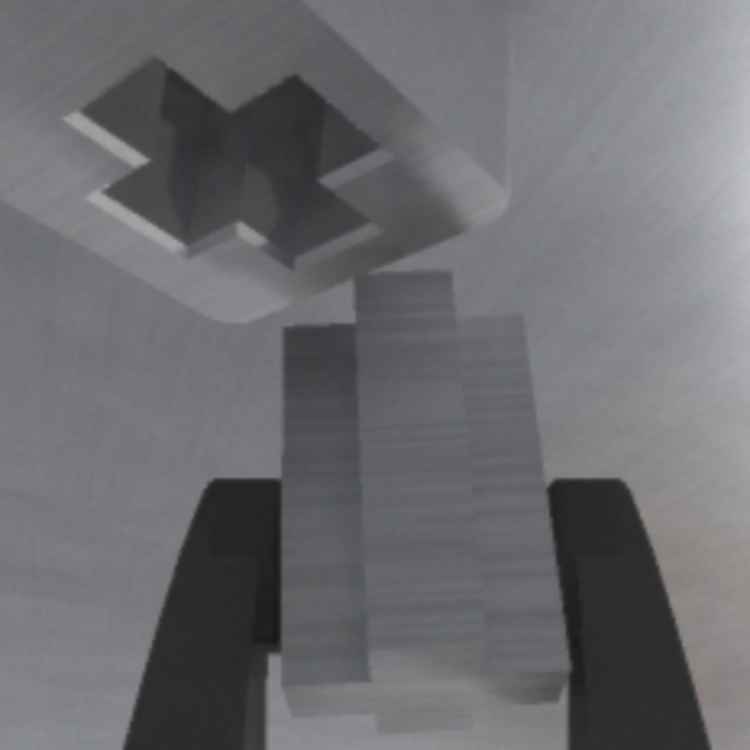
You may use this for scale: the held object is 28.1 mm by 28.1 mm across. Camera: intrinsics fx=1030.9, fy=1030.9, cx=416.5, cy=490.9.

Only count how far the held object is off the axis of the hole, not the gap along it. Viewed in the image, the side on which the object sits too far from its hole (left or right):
Right

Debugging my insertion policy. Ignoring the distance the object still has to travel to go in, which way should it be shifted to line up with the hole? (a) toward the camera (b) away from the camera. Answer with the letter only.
a

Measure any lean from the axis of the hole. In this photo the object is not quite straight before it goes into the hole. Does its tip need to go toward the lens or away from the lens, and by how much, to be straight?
Toward the lens, 8°

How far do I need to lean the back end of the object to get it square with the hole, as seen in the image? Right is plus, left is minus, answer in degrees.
-5°
